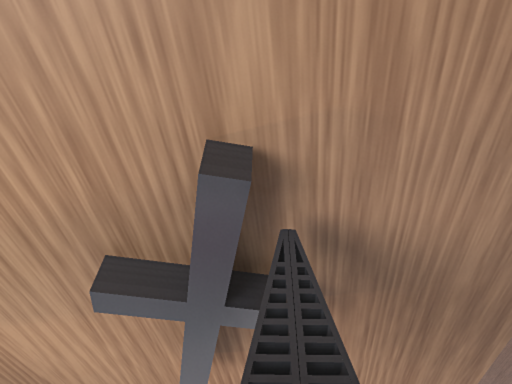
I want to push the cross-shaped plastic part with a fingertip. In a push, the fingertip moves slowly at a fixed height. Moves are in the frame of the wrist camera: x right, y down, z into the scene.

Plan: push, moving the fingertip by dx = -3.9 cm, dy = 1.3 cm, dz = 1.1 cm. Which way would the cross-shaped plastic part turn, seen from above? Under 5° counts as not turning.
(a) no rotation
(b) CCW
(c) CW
b

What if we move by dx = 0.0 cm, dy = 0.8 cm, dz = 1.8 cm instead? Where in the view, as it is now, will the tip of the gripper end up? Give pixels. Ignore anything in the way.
[283, 255]

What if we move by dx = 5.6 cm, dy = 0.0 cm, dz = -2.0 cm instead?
[458, 253]
